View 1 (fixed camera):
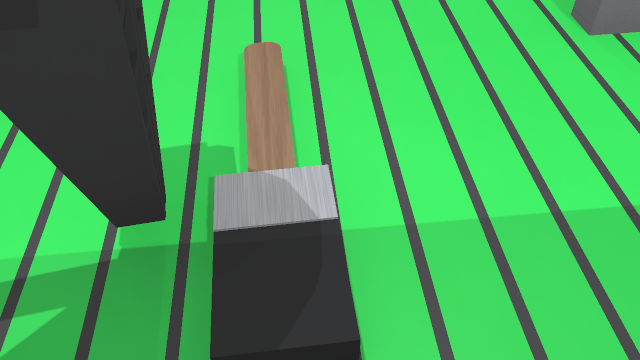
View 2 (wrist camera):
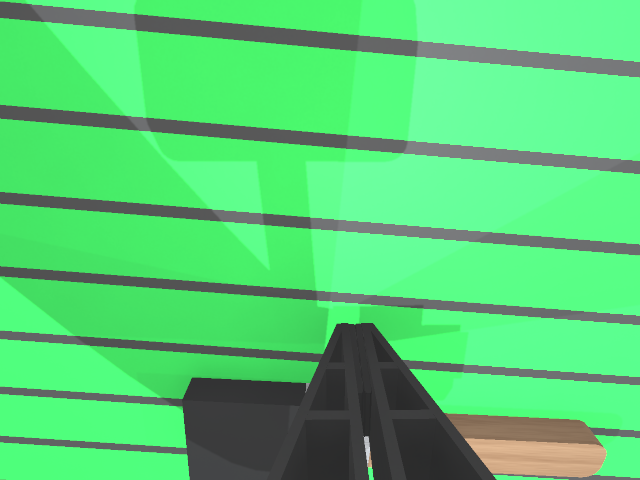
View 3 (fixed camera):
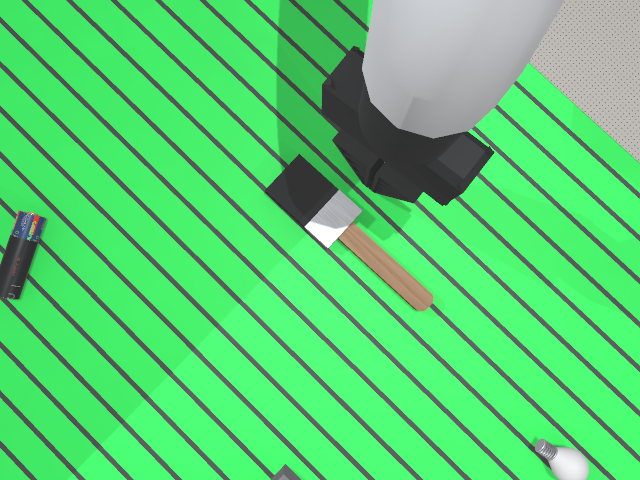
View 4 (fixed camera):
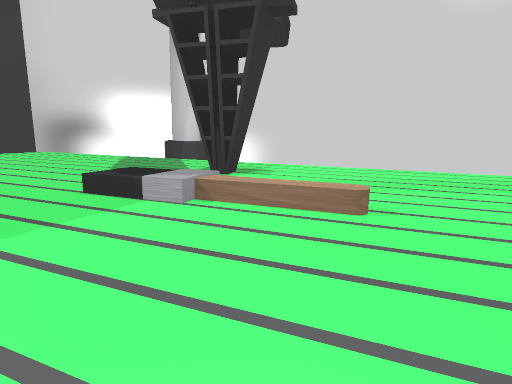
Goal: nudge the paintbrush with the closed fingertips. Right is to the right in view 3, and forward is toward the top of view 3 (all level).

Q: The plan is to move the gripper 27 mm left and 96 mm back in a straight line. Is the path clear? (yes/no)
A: no
